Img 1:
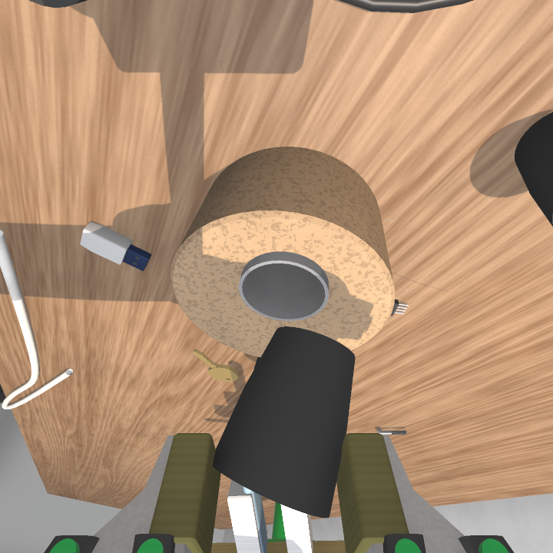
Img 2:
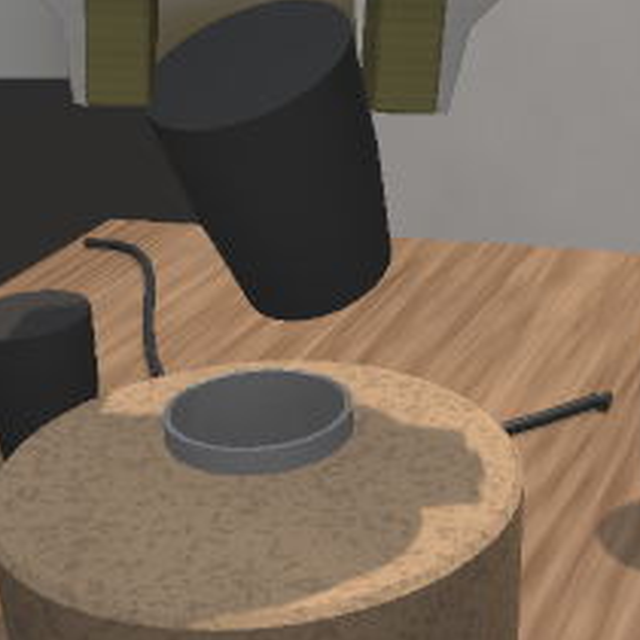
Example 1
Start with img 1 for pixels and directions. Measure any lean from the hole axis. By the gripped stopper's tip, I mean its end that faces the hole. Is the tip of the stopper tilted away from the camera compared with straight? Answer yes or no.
no
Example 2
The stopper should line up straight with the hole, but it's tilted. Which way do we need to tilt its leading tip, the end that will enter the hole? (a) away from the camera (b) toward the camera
a
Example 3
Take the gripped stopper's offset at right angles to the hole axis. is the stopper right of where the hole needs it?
yes
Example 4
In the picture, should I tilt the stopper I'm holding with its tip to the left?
Yes
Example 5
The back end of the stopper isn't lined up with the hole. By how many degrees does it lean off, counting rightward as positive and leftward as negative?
-14°
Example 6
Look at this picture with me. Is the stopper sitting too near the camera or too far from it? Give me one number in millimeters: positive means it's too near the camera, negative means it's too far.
+3.4 mm
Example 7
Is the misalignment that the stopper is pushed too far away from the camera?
No
